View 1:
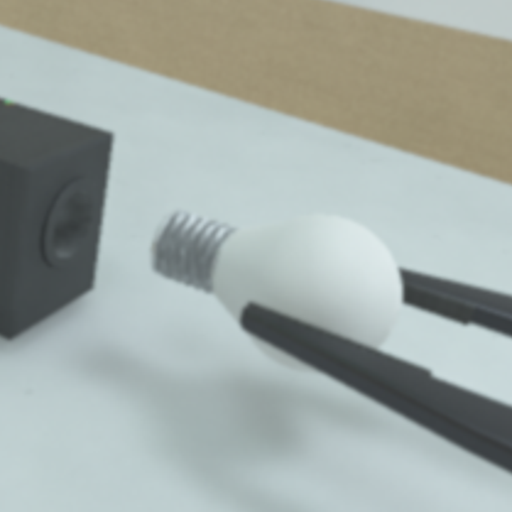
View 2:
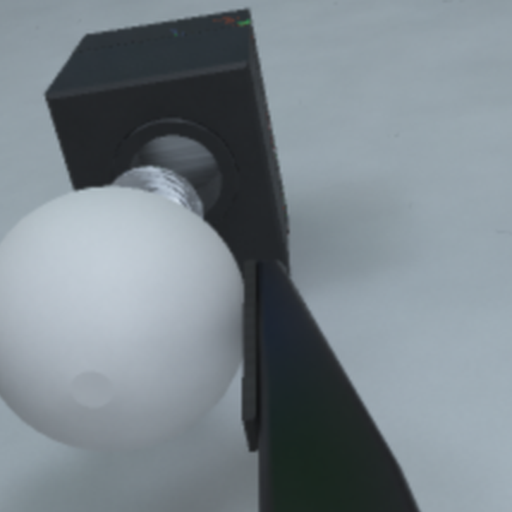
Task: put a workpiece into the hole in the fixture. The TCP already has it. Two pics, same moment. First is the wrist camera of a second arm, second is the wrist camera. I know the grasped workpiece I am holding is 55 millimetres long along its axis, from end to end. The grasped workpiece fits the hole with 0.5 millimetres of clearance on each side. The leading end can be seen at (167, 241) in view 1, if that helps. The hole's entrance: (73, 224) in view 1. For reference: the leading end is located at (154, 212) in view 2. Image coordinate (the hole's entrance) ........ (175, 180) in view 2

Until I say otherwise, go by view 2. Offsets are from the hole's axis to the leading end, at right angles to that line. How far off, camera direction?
4 mm too close to the camera.
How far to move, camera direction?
4 mm away from the camera.
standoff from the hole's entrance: 27 mm
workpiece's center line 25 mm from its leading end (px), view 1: (263, 275)
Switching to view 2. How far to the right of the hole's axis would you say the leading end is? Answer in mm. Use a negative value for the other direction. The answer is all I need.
-2
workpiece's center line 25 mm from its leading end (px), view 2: (131, 277)
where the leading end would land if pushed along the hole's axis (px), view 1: (74, 207)
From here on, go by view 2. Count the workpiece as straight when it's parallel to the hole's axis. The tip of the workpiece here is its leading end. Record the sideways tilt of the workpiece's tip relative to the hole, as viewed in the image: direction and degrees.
Right, 2°
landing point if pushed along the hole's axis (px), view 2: (167, 157)
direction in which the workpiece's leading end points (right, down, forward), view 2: [-0.07, -0.45, 0.89]
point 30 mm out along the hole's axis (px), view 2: (162, 245)
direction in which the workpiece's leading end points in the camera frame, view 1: [-0.79, -0.33, 0.52]
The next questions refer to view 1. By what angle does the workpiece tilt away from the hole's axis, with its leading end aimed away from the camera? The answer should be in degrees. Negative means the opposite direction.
2
